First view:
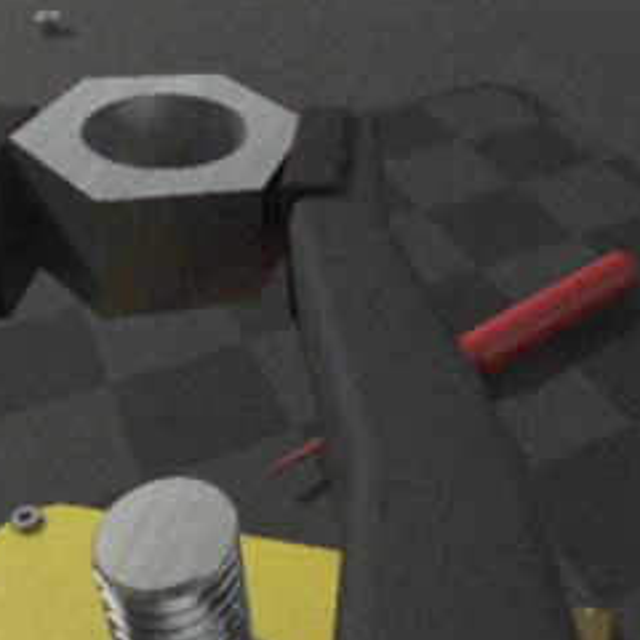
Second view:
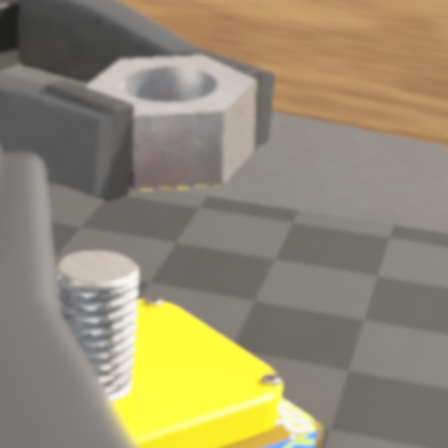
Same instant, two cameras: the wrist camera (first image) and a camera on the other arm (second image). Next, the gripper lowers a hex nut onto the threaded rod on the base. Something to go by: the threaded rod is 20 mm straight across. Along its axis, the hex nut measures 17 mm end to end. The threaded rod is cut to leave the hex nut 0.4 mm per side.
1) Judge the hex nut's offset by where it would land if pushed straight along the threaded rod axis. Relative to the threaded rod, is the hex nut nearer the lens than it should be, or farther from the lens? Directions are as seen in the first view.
Farther

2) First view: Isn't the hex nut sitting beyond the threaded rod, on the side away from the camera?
Yes

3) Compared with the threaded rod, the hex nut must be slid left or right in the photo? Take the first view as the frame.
Left

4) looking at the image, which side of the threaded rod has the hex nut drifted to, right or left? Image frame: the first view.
right

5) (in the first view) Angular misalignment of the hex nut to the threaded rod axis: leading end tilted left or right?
left

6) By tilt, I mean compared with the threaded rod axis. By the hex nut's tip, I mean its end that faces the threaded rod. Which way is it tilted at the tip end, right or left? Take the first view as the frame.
left
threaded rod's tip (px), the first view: (164, 530)
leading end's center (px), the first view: (168, 239)
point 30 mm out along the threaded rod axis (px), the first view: (133, 359)
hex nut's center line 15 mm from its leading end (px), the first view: (166, 142)
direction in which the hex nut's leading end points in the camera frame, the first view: [-0.11, 0.87, 0.48]
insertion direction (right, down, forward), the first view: [0.00, 0.87, 0.49]
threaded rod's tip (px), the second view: (98, 266)
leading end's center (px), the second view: (170, 156)
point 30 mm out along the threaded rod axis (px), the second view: (104, 147)
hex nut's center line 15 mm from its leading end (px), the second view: (169, 92)
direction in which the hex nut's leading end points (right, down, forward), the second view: [0.03, 0.89, 0.45]
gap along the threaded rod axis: 0.0336 m
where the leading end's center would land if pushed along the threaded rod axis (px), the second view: (160, 295)
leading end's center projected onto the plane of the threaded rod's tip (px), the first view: (195, 421)
